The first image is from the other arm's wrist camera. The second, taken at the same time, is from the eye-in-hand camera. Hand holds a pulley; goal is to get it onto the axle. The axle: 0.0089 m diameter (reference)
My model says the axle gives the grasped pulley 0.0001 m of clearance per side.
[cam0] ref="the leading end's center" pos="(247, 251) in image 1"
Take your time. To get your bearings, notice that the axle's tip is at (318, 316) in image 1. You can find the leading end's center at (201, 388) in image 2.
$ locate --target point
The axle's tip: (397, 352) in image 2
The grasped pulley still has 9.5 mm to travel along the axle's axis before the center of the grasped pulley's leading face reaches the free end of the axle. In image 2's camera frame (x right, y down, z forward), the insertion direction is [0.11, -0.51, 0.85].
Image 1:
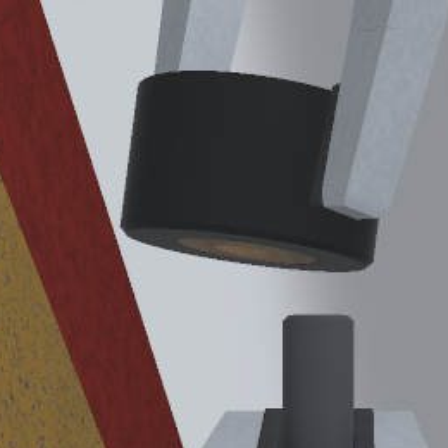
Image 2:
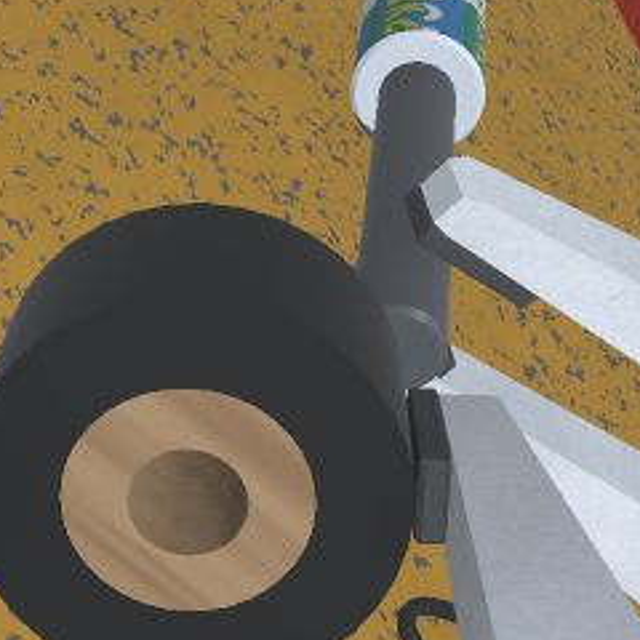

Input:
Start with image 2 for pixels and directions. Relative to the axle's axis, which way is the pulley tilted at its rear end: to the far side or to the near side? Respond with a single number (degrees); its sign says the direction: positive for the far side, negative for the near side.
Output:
-6

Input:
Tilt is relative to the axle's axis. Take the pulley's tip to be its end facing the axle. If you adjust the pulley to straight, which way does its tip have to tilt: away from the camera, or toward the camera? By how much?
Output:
Toward the camera, 6 degrees

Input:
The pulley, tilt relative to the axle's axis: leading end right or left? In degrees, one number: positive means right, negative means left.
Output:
-4

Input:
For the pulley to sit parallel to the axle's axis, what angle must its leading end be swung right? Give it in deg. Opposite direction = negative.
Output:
4

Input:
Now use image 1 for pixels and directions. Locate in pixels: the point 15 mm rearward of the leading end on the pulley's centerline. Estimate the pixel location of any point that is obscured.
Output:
(261, 141)

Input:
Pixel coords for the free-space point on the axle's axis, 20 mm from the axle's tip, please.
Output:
(318, 154)

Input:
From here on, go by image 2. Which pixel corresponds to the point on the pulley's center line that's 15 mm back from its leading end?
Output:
(191, 474)

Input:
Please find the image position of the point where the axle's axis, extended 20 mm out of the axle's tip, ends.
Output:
(387, 481)

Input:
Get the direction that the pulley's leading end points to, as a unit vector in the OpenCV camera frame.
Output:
[0.03, -0.42, 0.90]

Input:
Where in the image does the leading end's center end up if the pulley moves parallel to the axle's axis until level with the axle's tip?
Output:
(215, 332)

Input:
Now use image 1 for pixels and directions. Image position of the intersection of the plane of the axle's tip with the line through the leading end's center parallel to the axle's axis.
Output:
(247, 322)
